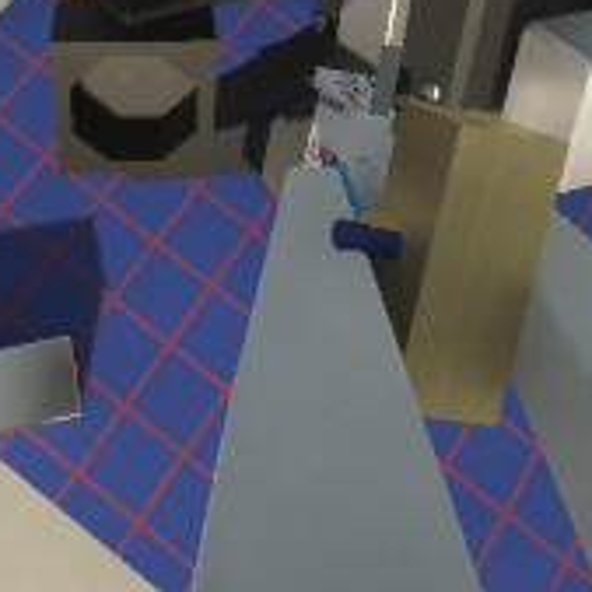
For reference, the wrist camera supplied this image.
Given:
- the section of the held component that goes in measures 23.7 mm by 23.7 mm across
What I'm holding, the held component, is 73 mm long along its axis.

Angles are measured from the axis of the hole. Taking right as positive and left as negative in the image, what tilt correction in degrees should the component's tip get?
7.6°

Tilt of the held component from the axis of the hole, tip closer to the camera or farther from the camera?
Farther

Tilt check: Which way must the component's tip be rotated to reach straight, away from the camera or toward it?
The tip must be rotated 23.0° toward the camera.

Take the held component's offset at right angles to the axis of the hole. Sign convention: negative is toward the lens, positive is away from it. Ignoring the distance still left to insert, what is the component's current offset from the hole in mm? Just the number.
5.8

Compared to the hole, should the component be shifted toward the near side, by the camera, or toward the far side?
Toward the near side, 5.8 mm.
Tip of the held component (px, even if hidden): (305, 137)
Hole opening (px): (134, 110)
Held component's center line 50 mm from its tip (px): (400, 216)
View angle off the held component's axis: 19.2°
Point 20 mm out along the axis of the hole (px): (132, 174)
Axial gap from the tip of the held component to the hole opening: 0.0074 m
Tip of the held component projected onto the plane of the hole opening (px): (299, 116)
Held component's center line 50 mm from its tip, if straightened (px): (358, 343)
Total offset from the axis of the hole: 0.0329 m
